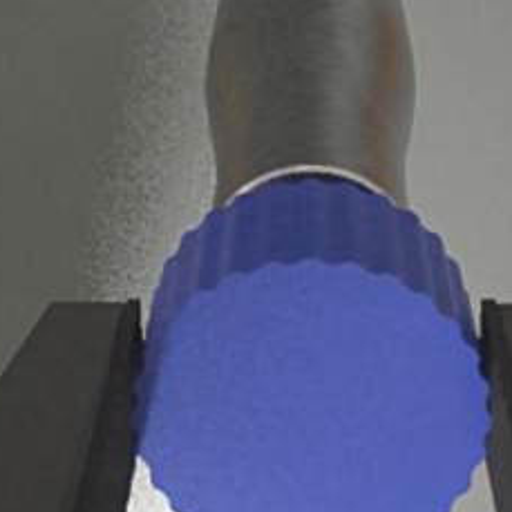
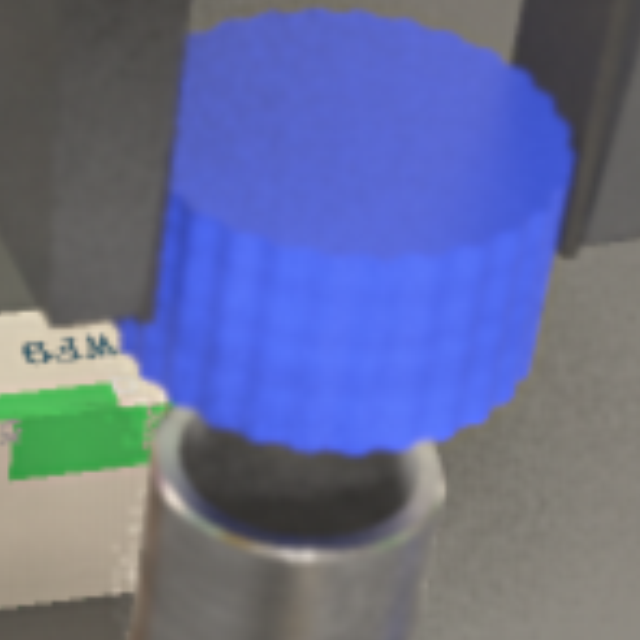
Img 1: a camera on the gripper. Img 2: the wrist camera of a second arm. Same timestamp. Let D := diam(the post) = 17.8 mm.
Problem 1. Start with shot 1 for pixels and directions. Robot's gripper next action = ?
It's lined up and straight, so guide it straight on.
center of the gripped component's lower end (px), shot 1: [310, 326]
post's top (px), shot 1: [310, 264]
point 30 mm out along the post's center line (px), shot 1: [311, 473]
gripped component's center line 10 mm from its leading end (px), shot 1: [310, 395]
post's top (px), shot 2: [298, 458]
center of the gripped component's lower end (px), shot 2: [320, 318]
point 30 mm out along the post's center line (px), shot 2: [363, 34]
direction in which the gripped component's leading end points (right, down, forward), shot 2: [-0.03, 0.75, 0.66]
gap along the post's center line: 10.6 mm
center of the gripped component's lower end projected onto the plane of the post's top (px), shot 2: [298, 458]
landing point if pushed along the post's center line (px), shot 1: [310, 264]
